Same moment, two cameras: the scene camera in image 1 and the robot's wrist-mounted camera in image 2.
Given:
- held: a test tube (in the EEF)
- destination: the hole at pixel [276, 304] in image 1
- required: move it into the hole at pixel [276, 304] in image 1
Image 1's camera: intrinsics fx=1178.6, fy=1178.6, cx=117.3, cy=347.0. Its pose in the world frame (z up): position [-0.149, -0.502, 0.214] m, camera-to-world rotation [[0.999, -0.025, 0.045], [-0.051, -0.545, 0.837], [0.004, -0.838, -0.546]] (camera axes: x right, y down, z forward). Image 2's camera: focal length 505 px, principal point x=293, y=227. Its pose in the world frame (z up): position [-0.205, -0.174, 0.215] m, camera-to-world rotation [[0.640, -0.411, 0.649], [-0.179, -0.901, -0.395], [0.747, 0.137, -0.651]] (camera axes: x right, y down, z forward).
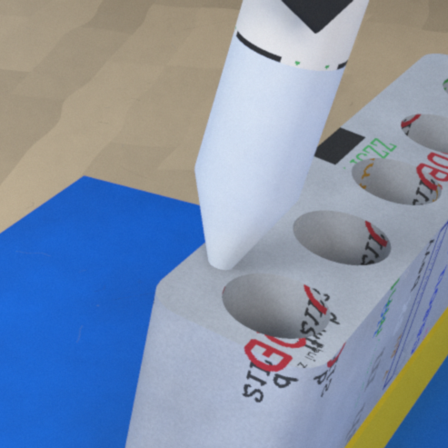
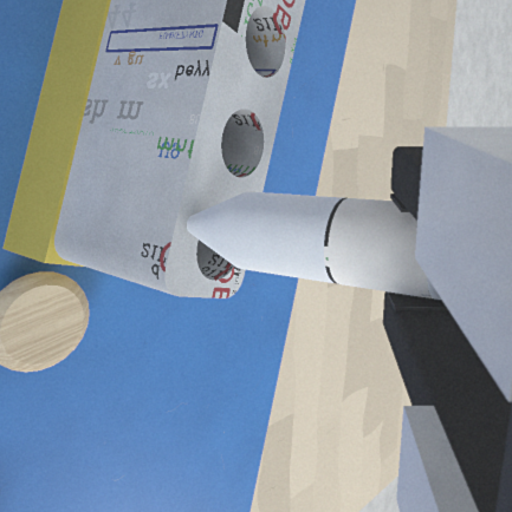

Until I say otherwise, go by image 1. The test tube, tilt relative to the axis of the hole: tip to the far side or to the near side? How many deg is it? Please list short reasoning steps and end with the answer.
If it were straight, the test tube would be seen about 58° from end-on
It's seen about 61° from end-on
Its rear end leans 61 - 58 = 3° to the far side, so its tip points to the near side
Answer: near side, 3 deg
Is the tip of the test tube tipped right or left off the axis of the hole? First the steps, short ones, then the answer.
Tip at x=220, y=262
50 mm back along its center line: x=278, y=82
If it were straight, that would be at x=262, y=83
The difference has a component of 15.4 px right
At about 4.33 px/mm, that's 15.4 / 4.33 = 3.6 mm
Its rear end leans asin(3.6 / 50) = 4° that way, so its tip points left
Answer: left
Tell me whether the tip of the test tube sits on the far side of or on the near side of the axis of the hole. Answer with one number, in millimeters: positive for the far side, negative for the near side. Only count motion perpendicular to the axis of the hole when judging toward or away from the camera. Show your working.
Image 1: tip at x=220, y=262, hole at x=276, y=304
Image 2: tip at x=192, y=224, hole at x=220, y=246
Let g be the gap along the axis, d the offset away from image 1's camera, and s the offset to the right in image 1
s ≈ -16.0 mm
In image 1 it looks 6.8 mm out along the axis: 0.83 g + 0.55 d + 0.02 s = 6.8
In image 2 it looks -5.5 mm across the axis (down is positive): -0.93 d - 0.36 s = -5.5
Solving: g = 0.6 mm, d = 12.1 mm
Answer: 12.1
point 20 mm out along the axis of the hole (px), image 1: x=294, y=237
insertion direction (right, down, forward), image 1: [-0.14, 0.78, 0.61]
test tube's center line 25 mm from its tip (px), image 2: x=249, y=230
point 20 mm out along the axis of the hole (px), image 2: x=261, y=256
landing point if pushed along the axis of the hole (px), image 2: x=191, y=224
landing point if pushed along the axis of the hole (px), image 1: x=220, y=264
